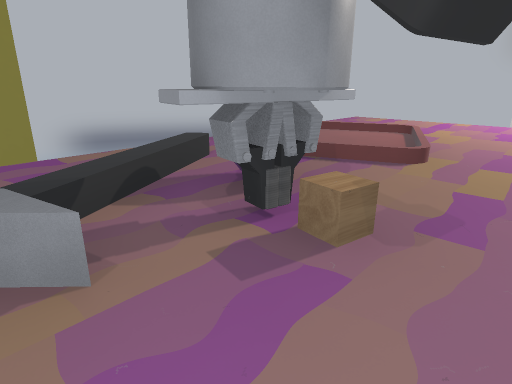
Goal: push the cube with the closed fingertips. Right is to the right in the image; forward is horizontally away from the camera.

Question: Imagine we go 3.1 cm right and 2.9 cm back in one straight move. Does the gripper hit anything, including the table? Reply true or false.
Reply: true
